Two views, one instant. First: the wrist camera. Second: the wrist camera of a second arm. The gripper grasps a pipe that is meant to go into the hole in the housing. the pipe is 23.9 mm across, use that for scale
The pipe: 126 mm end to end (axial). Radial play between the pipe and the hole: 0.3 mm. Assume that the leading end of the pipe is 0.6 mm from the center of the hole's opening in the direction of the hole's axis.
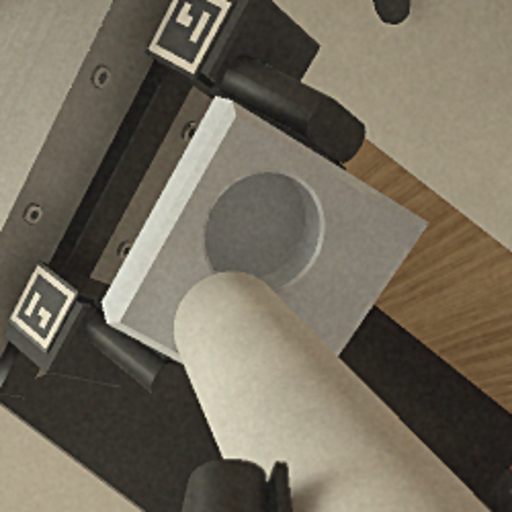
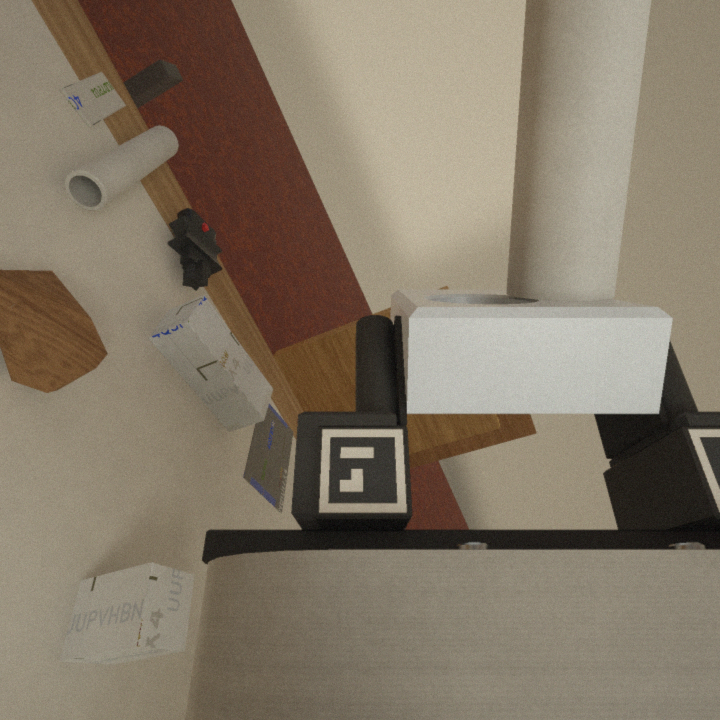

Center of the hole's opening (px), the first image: (263, 234)
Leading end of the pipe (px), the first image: (227, 326)
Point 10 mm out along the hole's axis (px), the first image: (273, 243)
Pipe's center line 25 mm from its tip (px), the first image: (248, 357)
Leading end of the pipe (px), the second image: (558, 294)
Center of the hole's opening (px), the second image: (479, 298)
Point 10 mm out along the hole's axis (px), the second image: (481, 254)
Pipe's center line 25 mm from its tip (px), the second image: (568, 184)
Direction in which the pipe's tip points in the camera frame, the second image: [0.01, 0.97, 0.24]
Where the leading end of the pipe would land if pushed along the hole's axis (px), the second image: (557, 297)
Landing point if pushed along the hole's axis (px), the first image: (227, 326)
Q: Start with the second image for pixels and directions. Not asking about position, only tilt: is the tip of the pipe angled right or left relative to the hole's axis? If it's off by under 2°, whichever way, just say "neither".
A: neither
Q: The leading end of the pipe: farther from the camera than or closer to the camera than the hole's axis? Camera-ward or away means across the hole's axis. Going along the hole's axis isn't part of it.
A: Farther
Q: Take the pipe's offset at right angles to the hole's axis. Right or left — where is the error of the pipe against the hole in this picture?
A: Right
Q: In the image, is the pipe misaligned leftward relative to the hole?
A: No
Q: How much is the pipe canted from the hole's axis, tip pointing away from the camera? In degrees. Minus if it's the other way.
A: 2
